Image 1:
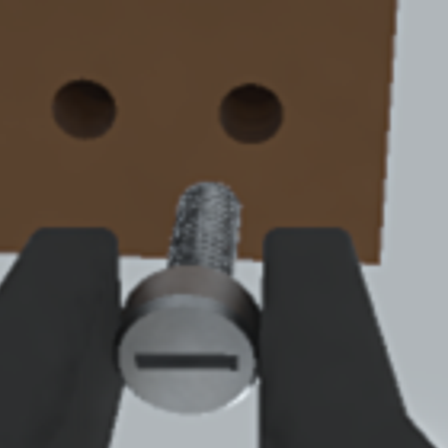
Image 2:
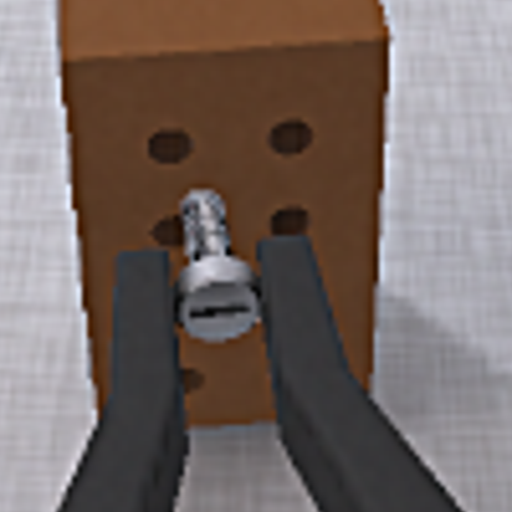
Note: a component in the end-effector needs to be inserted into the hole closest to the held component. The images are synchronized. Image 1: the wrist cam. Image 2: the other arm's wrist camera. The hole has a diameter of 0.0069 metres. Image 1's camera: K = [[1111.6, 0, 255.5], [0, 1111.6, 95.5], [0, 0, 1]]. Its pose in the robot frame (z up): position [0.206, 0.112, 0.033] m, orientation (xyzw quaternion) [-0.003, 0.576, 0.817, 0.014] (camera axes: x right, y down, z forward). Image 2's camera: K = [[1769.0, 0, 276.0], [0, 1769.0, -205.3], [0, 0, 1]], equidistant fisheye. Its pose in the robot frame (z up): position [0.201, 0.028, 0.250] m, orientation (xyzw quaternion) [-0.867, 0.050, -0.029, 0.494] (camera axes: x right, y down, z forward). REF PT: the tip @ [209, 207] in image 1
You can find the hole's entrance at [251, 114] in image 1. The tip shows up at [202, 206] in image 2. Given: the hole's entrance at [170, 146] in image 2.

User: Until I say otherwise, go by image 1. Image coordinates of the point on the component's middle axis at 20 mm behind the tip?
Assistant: [189, 342]
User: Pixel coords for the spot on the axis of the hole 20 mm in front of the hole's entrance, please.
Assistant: [245, 193]
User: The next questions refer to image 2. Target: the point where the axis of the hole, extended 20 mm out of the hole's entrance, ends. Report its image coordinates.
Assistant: [180, 242]
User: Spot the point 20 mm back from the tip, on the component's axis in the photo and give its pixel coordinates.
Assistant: [217, 299]
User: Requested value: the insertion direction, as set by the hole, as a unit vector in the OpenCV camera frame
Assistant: [-0.12, -0.51, 0.85]
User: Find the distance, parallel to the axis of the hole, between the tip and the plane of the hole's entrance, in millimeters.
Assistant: 16.5 mm
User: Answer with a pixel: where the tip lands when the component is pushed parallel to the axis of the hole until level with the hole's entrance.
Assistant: [192, 129]
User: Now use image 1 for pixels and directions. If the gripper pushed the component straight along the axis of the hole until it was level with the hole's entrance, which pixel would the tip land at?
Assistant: [218, 141]
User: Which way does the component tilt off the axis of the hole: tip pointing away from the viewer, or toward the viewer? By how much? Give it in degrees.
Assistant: toward, 6°
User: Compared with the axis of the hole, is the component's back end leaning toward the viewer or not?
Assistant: no
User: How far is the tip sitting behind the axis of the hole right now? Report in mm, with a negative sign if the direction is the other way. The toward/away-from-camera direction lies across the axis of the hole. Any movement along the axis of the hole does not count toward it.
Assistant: +3.5
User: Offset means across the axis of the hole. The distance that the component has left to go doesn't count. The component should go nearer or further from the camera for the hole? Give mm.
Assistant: Nearer, 3.5 mm.
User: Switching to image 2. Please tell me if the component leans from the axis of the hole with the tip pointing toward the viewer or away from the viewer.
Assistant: away
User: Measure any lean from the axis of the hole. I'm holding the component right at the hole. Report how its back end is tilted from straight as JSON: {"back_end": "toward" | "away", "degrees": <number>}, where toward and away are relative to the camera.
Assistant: {"back_end": "toward", "degrees": 6}
